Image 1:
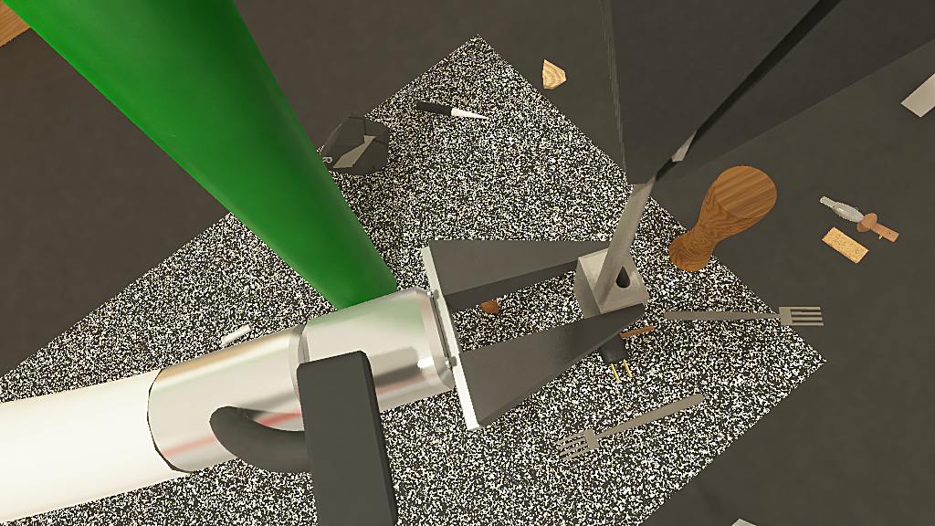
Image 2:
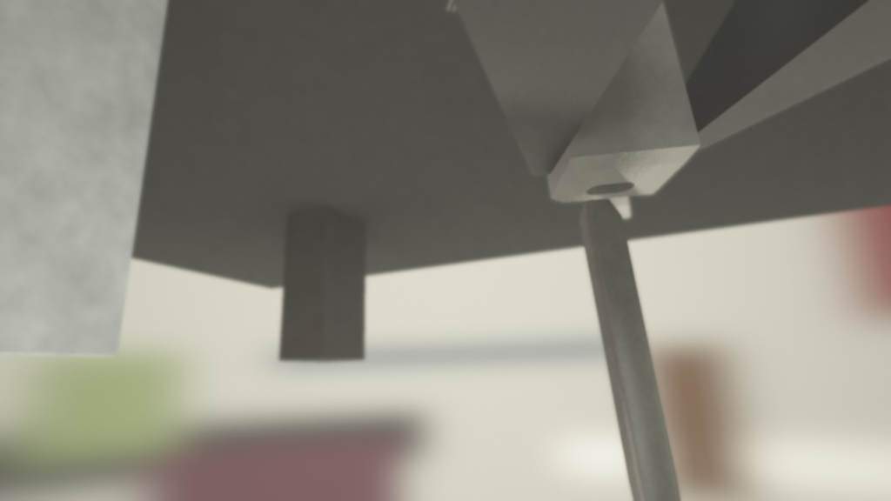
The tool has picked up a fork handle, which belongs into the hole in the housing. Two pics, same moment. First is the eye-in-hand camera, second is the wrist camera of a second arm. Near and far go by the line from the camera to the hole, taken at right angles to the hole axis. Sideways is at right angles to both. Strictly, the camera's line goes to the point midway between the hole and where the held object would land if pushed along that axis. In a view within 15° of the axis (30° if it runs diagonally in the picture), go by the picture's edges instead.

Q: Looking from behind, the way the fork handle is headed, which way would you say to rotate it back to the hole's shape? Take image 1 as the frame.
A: Counterclockwise.
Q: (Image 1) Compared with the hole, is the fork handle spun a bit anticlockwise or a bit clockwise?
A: clockwise
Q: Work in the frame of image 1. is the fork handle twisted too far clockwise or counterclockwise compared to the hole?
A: clockwise
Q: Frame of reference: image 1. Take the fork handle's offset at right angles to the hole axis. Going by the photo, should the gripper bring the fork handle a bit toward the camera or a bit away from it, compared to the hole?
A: A bit away from the camera, 16.5 mm.
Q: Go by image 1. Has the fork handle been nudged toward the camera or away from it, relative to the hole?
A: Toward it
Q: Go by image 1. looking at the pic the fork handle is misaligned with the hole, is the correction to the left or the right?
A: to the right
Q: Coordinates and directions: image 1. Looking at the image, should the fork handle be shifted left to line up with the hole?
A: No
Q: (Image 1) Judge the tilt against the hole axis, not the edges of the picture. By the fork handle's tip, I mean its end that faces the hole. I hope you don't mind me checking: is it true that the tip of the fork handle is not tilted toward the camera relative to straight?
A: No
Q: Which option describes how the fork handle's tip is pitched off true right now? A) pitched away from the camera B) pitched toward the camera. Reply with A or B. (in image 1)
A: B
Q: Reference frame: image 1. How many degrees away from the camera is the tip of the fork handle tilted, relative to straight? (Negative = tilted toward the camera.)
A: -3°
